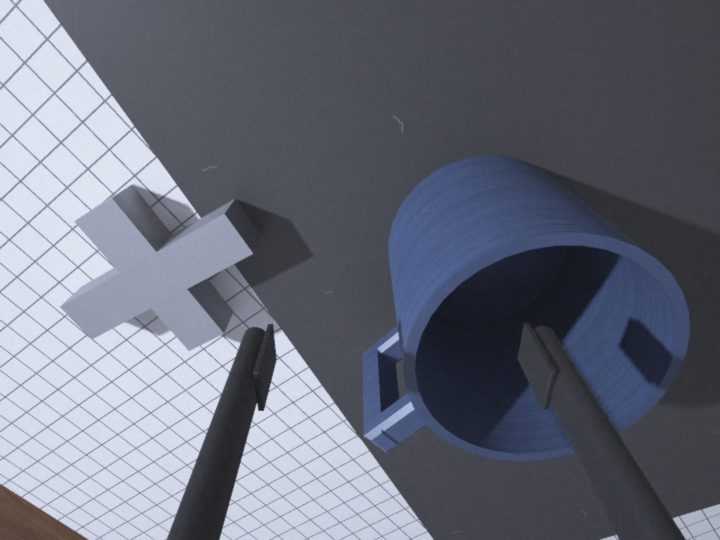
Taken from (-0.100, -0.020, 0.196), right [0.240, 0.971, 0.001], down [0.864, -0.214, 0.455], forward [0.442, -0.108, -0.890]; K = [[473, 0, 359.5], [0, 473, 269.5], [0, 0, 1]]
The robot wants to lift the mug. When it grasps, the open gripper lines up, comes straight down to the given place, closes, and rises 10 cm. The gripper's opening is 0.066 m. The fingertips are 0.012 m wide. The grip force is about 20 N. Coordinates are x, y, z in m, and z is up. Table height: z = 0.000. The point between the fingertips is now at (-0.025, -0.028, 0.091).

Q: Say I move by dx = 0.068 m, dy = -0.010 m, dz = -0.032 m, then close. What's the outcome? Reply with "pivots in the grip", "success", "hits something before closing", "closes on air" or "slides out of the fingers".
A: slides out of the fingers

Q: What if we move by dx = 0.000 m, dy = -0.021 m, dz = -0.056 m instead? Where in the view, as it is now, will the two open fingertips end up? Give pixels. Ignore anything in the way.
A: (245, 265) and (419, 265)

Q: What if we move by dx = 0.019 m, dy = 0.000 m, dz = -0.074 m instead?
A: (316, 274) and (471, 273)

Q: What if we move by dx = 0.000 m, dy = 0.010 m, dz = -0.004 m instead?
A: (313, 325) and (553, 324)

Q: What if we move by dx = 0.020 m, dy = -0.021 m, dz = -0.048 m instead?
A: (260, 319) and (432, 319)

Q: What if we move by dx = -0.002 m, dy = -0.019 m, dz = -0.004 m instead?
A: (208, 340) and (445, 339)

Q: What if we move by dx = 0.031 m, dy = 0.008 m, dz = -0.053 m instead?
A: (340, 320) and (507, 320)

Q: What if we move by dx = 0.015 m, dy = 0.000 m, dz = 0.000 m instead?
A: (292, 385) and (525, 384)
